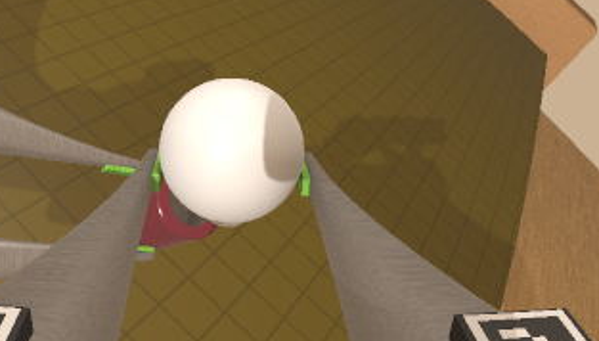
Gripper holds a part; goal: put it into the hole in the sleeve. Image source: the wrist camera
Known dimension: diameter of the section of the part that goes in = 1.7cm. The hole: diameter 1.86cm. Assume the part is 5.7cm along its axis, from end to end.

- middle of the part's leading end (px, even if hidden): (227, 202)
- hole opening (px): (191, 200)
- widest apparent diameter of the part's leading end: 49 px
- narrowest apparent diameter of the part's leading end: 46 px
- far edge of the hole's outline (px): (211, 193)
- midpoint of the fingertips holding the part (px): (230, 156)
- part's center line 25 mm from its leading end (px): (229, 171)
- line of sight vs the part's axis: 20°
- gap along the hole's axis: 25.4 mm
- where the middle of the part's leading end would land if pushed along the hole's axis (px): (184, 216)
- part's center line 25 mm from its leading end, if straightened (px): (278, 185)
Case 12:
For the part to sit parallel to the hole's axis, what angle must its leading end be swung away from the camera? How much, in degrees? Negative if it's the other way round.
-29
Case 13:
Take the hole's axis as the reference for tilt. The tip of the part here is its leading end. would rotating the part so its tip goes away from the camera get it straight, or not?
no
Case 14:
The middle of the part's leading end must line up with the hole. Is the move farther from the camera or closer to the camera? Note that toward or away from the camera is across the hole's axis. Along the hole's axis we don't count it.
farther
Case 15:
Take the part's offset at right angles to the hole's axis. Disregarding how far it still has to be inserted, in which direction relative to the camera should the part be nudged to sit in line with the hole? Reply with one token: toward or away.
away
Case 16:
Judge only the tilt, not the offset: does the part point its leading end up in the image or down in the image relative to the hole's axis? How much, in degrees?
19° down
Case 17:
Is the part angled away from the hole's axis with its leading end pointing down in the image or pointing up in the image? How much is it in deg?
19° down
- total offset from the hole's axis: 6.9 mm
